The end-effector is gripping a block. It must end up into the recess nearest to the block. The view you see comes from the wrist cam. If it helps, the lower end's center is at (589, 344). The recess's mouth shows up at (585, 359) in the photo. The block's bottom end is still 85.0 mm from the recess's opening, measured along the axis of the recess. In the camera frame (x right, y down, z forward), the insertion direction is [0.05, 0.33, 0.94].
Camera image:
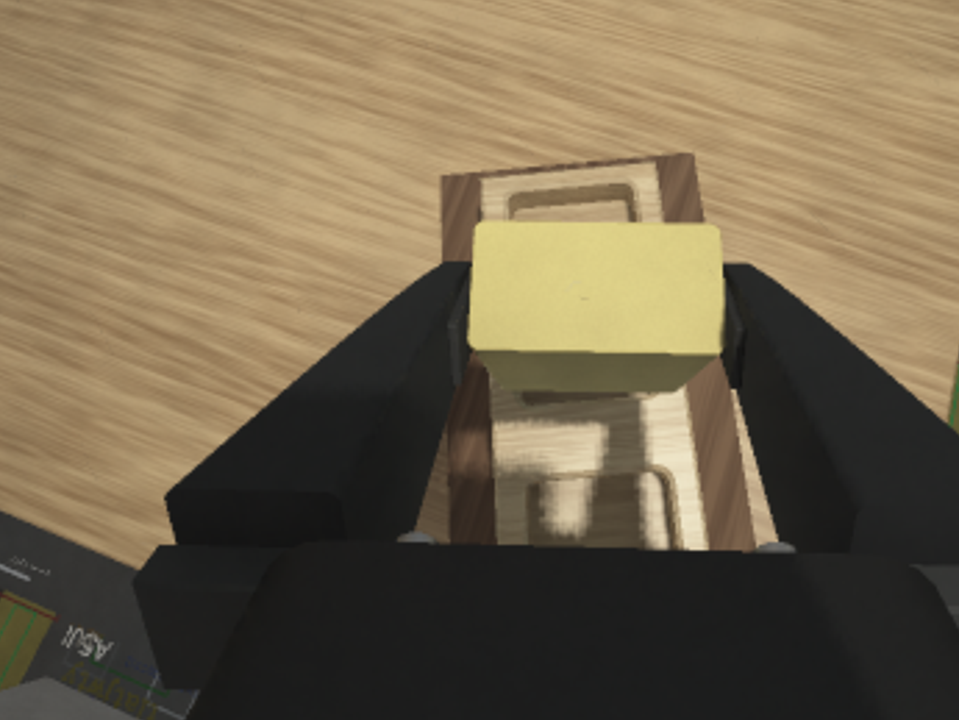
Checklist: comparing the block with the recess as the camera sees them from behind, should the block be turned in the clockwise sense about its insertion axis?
No
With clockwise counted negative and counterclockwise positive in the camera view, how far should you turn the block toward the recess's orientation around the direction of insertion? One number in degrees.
+5.8°
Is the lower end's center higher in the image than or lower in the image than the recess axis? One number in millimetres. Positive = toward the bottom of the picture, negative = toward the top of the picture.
12.3
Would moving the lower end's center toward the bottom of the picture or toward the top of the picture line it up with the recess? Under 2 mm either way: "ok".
up
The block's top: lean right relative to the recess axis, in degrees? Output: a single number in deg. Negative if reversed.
1.6
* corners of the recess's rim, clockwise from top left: (514, 326), (649, 314), (659, 393), (519, 405)
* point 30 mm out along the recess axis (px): (584, 342)
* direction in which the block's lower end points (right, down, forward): [0.02, 0.31, 0.95]
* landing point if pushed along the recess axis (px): (590, 391)
